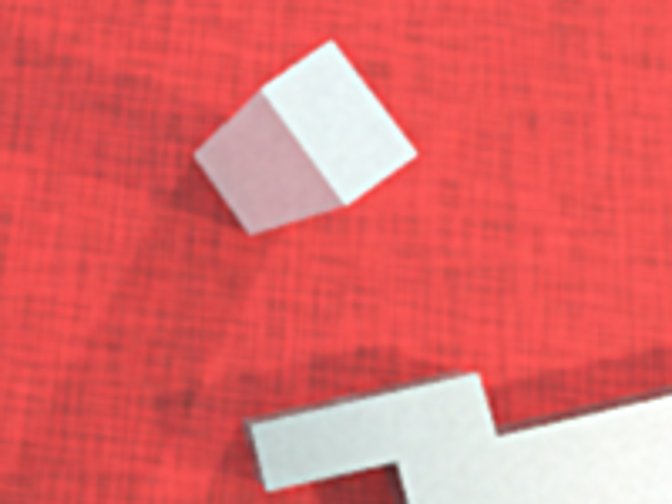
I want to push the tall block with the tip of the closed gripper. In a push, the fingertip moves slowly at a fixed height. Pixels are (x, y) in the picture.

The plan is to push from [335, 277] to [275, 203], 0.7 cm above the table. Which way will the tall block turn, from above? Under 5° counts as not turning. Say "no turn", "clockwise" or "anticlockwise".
no turn
